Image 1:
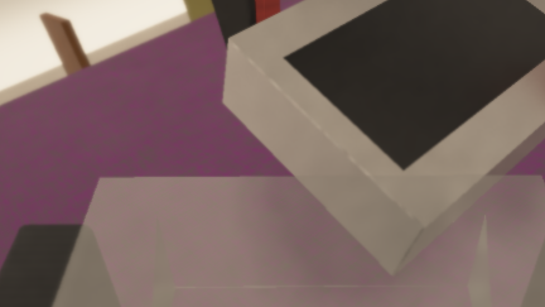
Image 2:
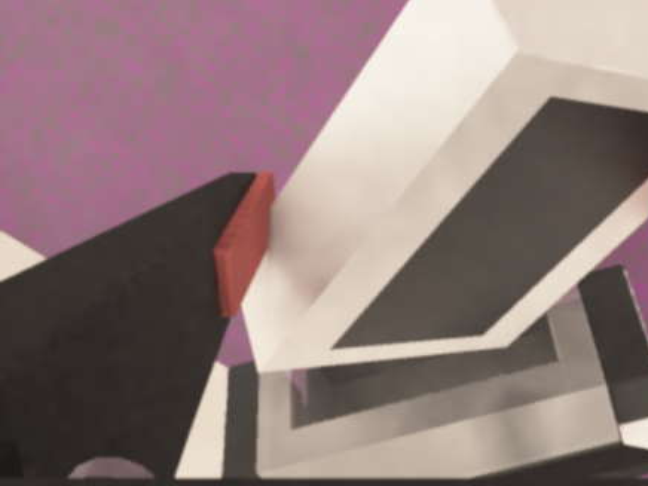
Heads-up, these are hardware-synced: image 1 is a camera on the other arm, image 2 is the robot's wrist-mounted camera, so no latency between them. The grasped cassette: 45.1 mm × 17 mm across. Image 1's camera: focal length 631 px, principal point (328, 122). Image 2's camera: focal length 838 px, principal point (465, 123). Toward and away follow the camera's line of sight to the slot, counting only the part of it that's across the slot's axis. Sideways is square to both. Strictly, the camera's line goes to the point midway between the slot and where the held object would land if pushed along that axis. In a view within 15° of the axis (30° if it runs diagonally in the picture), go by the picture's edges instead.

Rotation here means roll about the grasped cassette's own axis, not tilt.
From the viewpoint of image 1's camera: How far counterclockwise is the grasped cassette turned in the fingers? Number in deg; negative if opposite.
-25
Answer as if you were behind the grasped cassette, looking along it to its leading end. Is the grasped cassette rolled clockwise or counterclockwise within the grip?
Counterclockwise
